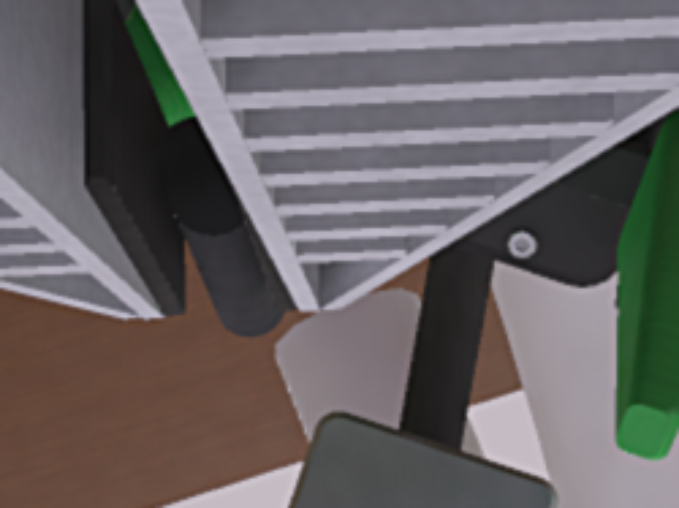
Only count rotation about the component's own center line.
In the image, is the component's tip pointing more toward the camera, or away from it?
away

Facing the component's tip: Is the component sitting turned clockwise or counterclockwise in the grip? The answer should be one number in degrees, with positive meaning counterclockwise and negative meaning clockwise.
-19

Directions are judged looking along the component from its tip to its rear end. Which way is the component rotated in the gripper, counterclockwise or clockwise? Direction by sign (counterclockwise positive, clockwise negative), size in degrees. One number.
-19

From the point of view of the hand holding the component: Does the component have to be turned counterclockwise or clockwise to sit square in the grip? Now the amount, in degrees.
clockwise, 19°
